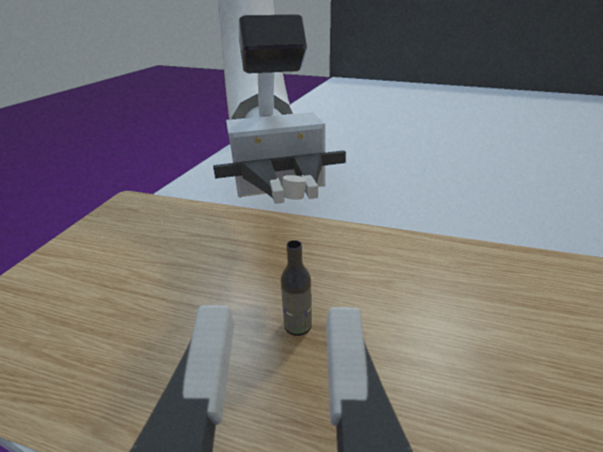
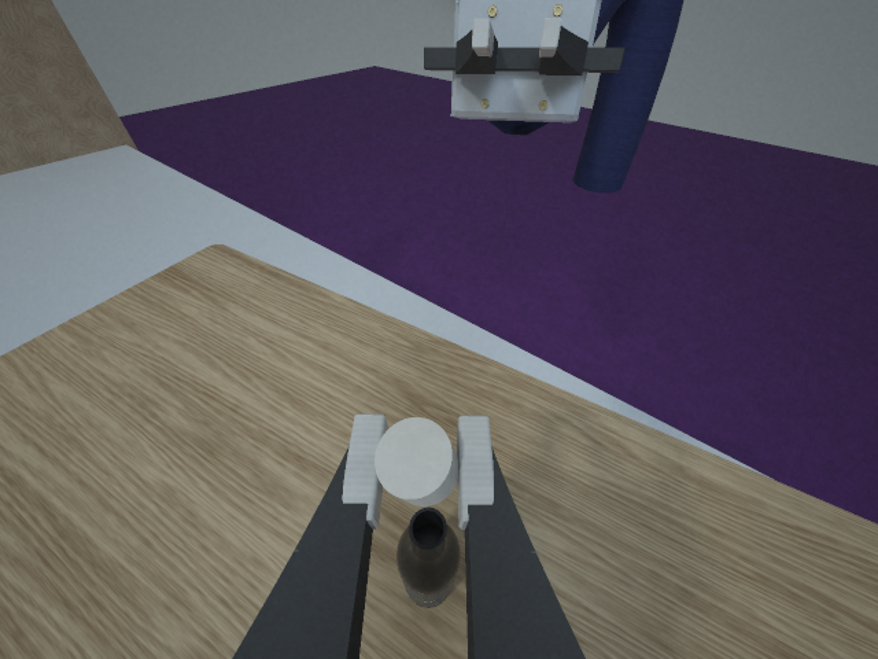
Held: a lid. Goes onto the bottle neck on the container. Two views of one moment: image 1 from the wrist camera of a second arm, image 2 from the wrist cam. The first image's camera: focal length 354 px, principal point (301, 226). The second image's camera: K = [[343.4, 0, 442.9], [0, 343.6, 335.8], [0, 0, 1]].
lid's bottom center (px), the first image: (292, 196)
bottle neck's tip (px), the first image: (294, 244)
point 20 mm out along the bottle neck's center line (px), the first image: (293, 223)
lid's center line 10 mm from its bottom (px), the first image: (294, 182)
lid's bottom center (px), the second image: (425, 468)
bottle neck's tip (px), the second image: (428, 527)
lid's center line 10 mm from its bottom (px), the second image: (415, 458)
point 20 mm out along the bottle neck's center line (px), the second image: (427, 508)
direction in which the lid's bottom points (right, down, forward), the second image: [0.15, 0.52, 0.84]
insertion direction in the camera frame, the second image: [-0.03, 0.68, 0.73]
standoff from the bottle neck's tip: 43.5 mm
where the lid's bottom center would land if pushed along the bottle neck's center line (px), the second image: (427, 522)
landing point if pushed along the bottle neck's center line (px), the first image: (295, 245)
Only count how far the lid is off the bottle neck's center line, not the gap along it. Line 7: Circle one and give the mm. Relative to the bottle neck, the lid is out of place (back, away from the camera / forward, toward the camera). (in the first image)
Forward, toward the camera, 1.5 mm
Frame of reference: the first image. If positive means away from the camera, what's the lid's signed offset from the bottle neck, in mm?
-1.5 mm
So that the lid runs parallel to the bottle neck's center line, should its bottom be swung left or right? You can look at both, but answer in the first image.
right
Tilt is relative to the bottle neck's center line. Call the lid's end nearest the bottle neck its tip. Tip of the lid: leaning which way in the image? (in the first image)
Left
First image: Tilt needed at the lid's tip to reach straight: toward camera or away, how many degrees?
Away, 13°
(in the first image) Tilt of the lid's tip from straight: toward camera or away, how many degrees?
Toward, 13°
